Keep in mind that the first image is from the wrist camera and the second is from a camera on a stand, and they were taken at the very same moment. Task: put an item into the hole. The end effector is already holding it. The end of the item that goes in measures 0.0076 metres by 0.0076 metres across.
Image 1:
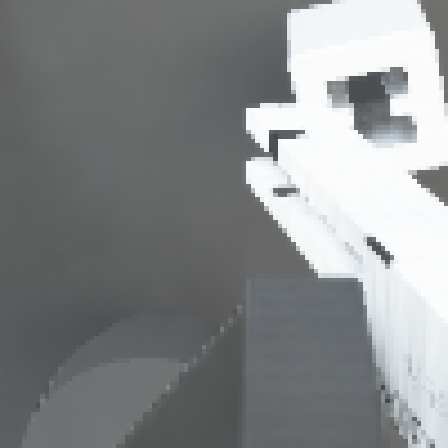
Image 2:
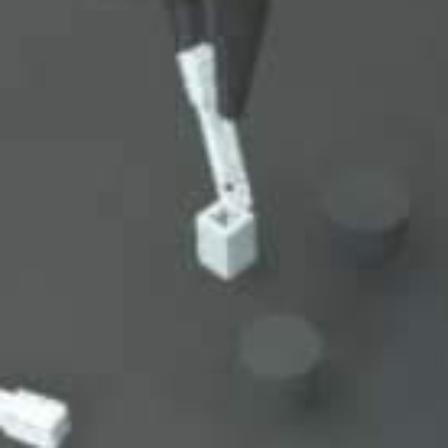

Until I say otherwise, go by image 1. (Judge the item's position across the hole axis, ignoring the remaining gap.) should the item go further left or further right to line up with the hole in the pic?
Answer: further right
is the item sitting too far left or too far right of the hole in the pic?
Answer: too far left
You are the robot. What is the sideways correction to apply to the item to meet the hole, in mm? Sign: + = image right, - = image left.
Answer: +9 mm
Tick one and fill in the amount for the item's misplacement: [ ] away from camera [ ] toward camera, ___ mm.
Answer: Toward camera, 2 mm
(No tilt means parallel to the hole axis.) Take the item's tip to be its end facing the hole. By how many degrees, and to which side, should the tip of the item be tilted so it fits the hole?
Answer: 14° to the right
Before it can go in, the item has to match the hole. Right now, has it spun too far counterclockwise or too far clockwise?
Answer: clockwise
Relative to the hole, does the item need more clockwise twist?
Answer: No.
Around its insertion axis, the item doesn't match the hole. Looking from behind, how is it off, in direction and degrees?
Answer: Clockwise by 12°
